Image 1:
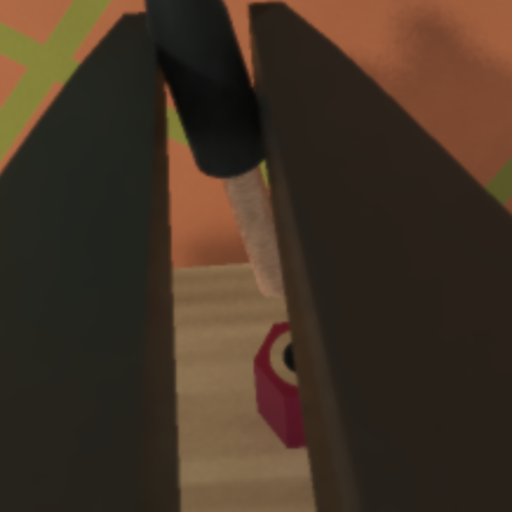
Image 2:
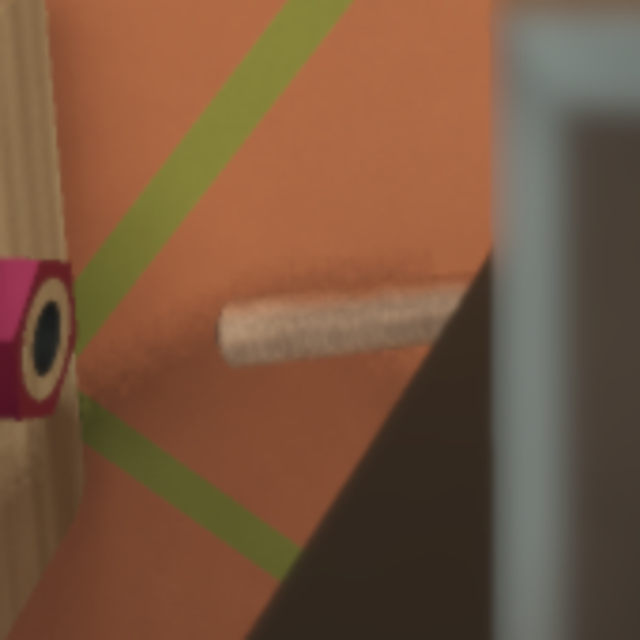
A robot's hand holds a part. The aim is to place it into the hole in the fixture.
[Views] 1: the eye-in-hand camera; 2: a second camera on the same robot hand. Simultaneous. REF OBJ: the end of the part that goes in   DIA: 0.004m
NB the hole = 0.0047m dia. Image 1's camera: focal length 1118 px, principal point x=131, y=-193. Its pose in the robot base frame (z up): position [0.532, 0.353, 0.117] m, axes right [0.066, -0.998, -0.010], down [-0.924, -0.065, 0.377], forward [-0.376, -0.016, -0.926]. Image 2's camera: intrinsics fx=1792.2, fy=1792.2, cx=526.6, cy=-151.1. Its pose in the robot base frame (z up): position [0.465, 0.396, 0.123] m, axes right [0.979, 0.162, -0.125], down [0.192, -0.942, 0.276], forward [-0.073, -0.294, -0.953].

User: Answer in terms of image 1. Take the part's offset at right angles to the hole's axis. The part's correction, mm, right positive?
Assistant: 2.2 mm
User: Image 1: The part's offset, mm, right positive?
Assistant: -2.2 mm
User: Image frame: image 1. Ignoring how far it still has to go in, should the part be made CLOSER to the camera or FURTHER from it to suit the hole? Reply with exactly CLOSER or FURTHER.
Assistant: FURTHER
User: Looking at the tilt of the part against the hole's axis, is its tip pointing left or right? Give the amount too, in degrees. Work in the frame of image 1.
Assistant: Right, 12°
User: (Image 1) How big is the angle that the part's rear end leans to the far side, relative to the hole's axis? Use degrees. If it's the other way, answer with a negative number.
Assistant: -1
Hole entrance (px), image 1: x=304, y=357
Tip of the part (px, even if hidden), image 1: x=279, y=286
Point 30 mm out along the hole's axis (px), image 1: x=291, y=130
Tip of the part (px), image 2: x=223, y=335
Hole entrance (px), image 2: x=46, y=338
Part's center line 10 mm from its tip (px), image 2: x=380, y=316
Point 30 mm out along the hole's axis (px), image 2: x=517, y=370
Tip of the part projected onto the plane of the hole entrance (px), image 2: x=31, y=322
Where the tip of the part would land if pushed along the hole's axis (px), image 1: x=285, y=374
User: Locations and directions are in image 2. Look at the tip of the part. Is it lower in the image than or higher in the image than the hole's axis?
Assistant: Higher
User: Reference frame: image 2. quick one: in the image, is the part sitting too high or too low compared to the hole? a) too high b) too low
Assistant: a
